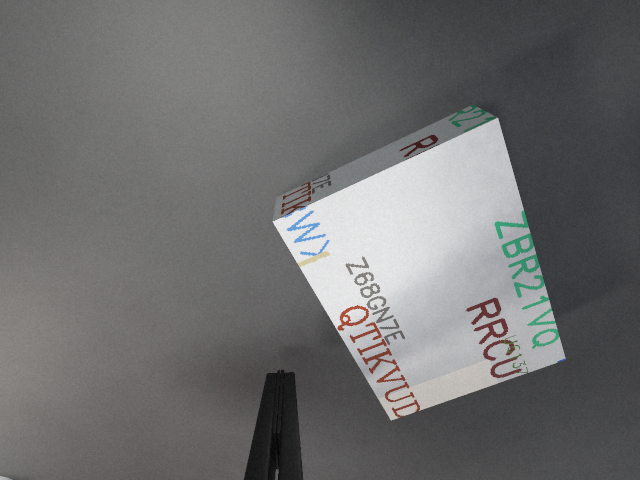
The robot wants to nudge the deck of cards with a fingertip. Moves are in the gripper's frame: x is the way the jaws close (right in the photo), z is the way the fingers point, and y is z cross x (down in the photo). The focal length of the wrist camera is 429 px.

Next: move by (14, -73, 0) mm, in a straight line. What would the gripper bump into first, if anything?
The deck of cards
